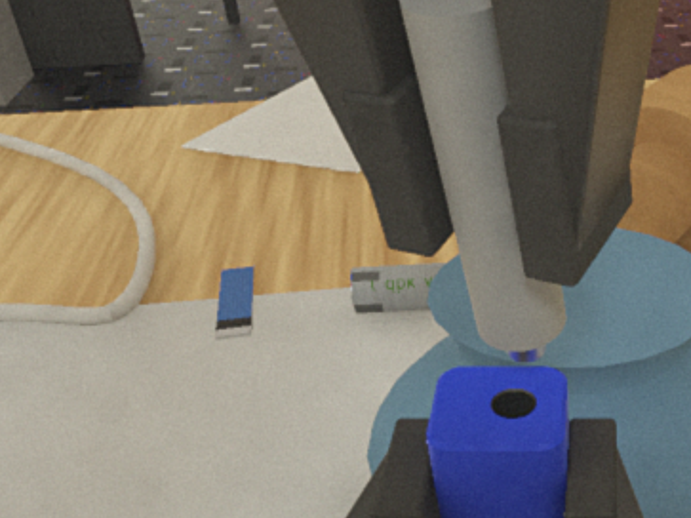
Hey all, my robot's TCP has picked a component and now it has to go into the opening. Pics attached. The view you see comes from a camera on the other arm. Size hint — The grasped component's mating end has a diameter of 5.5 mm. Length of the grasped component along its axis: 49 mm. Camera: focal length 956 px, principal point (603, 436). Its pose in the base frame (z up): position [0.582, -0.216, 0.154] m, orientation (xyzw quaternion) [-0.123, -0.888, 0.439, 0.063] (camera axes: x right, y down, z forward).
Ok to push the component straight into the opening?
Not yet. Tilt the component's tail end 5 degrees right and 4 degrees farther from the camera, pivoting on its tip. Shift the component 2 mm left and 6 mm closer to the camera. Then slide it straight in.

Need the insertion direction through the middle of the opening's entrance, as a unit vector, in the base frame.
[-0.03, -0.10, -0.99]

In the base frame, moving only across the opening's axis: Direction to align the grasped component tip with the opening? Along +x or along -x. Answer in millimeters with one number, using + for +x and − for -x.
3

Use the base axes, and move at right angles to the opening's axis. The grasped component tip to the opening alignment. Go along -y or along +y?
+y

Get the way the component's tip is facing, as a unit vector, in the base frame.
[-0.13, -0.15, -0.98]
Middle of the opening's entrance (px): (513, 403)
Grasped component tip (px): (527, 349)
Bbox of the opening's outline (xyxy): [492, 389, 535, 417]
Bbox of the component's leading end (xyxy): [507, 336, 546, 363]
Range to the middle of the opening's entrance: 13.1 cm
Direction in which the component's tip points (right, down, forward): [0.08, 0.67, 0.74]
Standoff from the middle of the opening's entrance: 5 mm
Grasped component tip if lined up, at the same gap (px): (511, 377)
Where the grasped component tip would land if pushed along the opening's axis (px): (529, 375)
